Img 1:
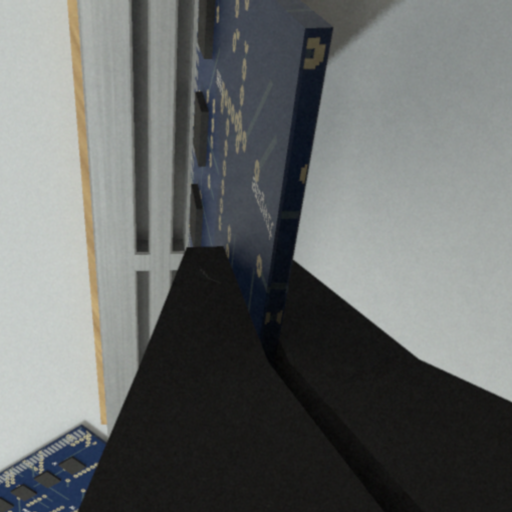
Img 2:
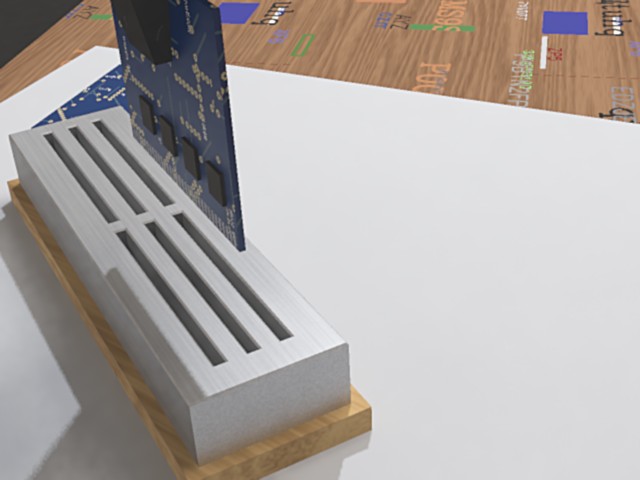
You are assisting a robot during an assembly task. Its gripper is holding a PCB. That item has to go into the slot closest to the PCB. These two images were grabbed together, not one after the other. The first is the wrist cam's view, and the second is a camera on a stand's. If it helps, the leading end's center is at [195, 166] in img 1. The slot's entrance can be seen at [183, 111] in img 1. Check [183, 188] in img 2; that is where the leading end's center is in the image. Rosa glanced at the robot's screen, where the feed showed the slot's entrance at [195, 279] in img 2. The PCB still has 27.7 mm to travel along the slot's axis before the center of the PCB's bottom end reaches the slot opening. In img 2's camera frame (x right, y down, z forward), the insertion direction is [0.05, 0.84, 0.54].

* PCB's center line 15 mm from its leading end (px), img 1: [205, 209]
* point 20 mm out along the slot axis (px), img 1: [191, 150]
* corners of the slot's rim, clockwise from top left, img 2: [143, 222], [153, 219], [259, 348], [247, 352]
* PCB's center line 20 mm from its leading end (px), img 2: [173, 114]
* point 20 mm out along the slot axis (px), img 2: [186, 214]
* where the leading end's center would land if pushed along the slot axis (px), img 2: [196, 280]
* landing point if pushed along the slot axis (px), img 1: [182, 108]
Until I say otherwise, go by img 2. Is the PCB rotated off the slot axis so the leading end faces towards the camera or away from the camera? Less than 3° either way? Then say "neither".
neither
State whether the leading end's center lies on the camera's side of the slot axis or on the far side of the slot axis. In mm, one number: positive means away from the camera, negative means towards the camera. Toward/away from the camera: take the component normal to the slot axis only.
-1
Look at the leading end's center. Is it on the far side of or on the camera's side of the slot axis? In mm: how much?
1 mm to the camera's side
